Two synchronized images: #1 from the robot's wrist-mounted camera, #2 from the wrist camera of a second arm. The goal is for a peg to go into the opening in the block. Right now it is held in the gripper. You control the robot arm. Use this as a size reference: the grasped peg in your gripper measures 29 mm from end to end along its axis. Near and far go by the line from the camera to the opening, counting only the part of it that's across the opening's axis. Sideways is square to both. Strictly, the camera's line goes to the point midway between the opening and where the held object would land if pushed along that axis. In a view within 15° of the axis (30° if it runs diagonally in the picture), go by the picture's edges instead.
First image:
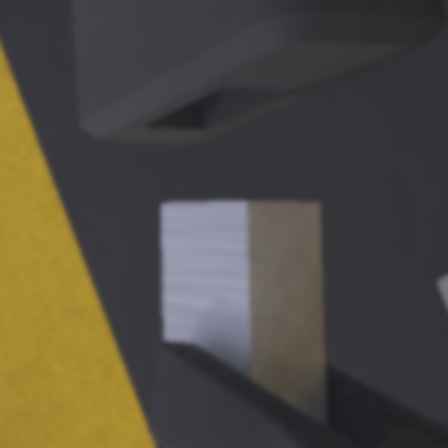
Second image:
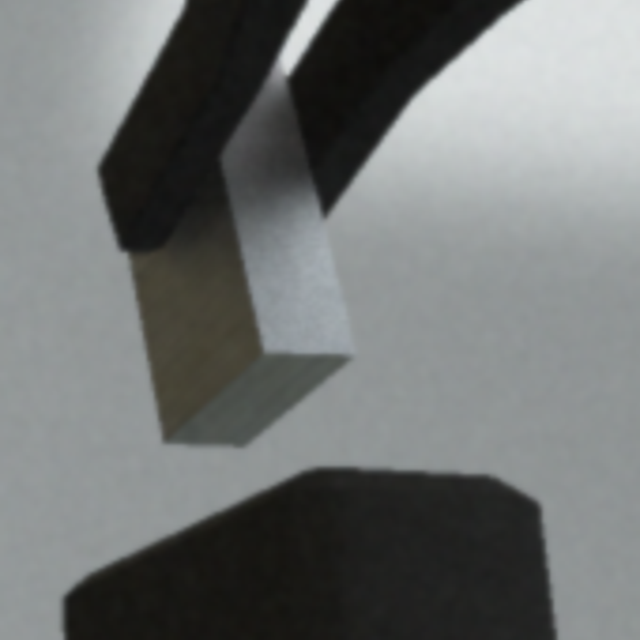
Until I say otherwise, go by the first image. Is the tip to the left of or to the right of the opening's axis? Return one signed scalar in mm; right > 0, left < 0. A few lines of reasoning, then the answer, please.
Tip at (234, 203), opening at (214, 109)
Gap along the axis ≈ 11.0 mm
Pushed straight in, it lands at (223, 102)
Its miss has a component of 10.5 px right
Scale that way ≈ 11.25 px/mm
Offset = 10.5 / 11.25 = 0.9 mm
=> 0.9
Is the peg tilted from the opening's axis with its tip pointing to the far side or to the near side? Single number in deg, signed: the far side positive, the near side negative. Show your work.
If it were straight, the peg would be seen about 79° from end-on
It's seen about 88° from end-on
Its rear end leans 88 - 79 = 9° to the far side, so its tip points to the near side
=> -9
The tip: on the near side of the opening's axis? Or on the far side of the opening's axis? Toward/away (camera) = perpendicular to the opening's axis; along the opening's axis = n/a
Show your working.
The first image: tip at (234, 203), opening at (214, 109)
The second image: tip at (253, 402), opening at (236, 544)
Let g be the gap along the axis, d the offset away from the first image's camera, and s the offset to the right in the first image
s ≈ 0.9 mm
In the first image it looks 9.9 mm out along the axis: 0.96 g + 0.26 d = 9.9
In the second image it looks 1.8 mm across the axis (right is positive): -0.87 d - 0.5 s = 1.8
Solving: g = 11.0 mm, d = -2.6 mm
=> Near side
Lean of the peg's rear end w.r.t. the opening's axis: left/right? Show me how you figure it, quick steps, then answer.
Tip at (234, 203)
10 mm back along its center line: (236, 300)
If it were straight, that would be at (244, 300)
The difference has a component of 7.5 px left
At about 11.97 px/mm, that's 7.5 / 11.97 = 0.6 mm
Its rear end leans asin(0.6 / 10) = 3° that way, so its tip points right
=> Left
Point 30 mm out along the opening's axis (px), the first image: (242, 391)
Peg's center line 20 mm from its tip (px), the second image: (208, 194)
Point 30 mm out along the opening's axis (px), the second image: (212, 198)
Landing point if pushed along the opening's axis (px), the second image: (263, 537)
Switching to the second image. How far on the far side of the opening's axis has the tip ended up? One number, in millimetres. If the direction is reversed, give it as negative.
-2.1
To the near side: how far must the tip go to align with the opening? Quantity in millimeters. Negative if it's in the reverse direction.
-2.1
